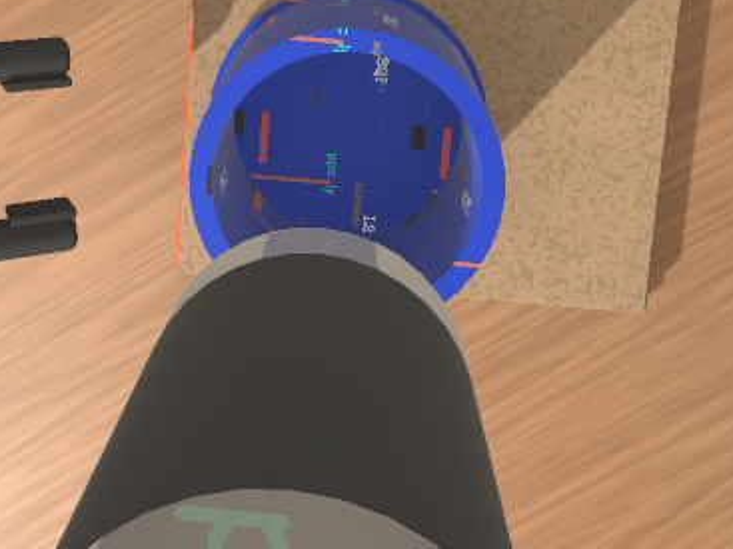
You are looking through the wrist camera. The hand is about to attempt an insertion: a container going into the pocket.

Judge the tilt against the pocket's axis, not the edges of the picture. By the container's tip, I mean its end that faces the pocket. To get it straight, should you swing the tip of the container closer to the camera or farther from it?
closer
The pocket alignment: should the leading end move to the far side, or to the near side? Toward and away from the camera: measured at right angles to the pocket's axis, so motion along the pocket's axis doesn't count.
Near side
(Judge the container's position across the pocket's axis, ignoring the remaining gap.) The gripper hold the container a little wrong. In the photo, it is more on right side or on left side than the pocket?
Left side
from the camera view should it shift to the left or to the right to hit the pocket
to the right
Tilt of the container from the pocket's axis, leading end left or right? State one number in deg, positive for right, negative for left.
1
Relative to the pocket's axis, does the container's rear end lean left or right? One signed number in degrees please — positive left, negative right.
1
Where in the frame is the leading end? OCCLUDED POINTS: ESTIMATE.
(311, 378)
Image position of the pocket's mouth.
(346, 184)
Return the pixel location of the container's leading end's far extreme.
(303, 518)
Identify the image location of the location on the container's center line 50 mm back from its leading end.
(294, 529)
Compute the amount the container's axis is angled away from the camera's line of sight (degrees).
22 degrees
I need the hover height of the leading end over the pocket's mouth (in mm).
63.8 mm
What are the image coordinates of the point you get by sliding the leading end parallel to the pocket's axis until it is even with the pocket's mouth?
(321, 241)
